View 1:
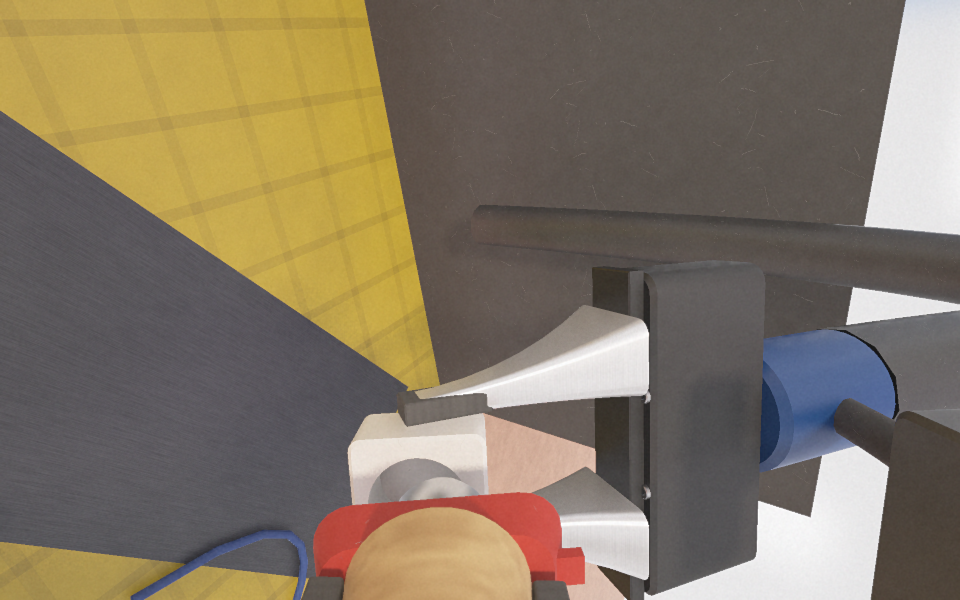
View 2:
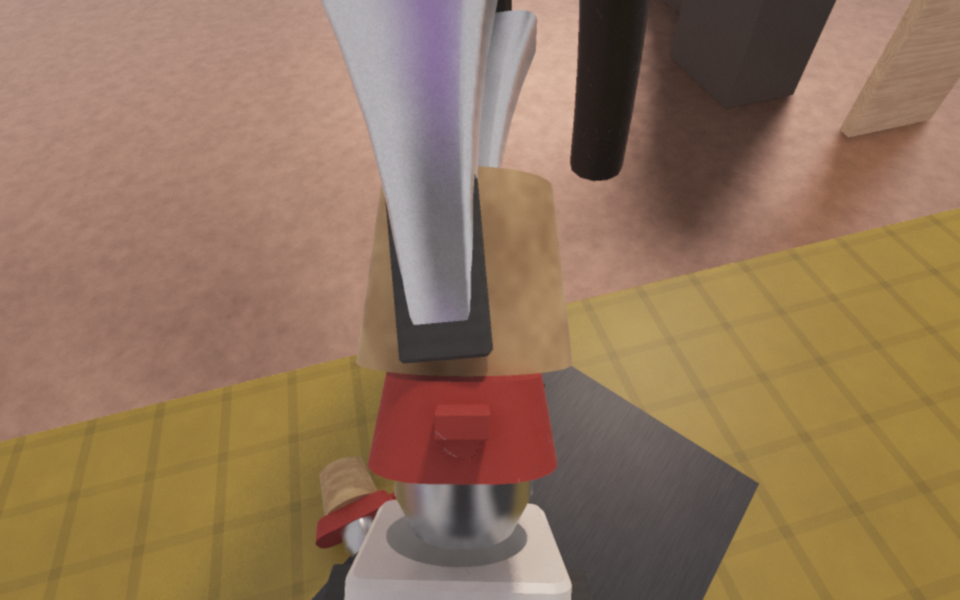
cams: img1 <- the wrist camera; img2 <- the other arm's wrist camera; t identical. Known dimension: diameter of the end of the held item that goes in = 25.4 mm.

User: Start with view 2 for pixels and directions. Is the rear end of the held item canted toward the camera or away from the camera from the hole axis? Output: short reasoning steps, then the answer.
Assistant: Tip at (463, 524)
20 mm back along its center line: (464, 417)
If it were straight, that would be at (467, 416)
The difference has a component of 0.8 px toward the camera
At about 1.02 px/mm, that's 0.8 / 1.02 = 0.8 mm
Its rear end leans asin(0.8 / 20) = 2° that way, so its tip points away from the camera
So: Toward

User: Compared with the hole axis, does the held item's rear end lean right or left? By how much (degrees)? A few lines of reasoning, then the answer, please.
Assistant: Tip at (463, 524)
20 mm back along its center line: (464, 417)
If it were straight, that would be at (467, 416)
The difference has a component of 3.1 px left
At about 5.35 px/mm, that's 3.1 / 5.35 = 0.6 mm
Its rear end leans asin(0.6 / 20) = 2° that way, so its tip points right
So: Left, 2°

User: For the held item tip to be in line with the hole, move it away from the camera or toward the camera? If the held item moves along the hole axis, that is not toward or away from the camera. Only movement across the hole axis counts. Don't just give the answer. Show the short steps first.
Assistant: View 2: tip at (463, 524), hole at (457, 533)
View 1: tip at (441, 508), hole at (418, 505)
Let g be the gap along the axis, d the offset away from view 2's camera, and s the offset to the right in view 2
s ≈ 1.1 mm
In view 2 it looks 1.4 mm out along the axis: 0.92 g + 0.38 d = 1.4
In view 1 it looks 6.4 mm across the axis (right is positive): -0.97 d - 0.24 s = 6.4
Solving: g = 4.4 mm, d = -6.9 mm
So: Away
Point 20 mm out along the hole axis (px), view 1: (409, 551)
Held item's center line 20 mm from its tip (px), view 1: (439, 558)
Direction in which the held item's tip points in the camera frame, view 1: [-0.06, -0.17, 0.98]
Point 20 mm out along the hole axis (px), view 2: (461, 431)
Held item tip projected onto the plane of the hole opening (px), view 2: (462, 548)
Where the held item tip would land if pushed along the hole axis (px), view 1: (442, 500)

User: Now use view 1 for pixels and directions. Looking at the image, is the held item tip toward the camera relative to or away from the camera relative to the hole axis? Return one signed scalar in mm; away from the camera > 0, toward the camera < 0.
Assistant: -2.5

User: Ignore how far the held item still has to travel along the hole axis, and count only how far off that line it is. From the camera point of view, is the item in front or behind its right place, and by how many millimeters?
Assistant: In front, 2.5 mm

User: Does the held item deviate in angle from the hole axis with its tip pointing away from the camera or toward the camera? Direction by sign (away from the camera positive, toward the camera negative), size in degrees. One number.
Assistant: -1
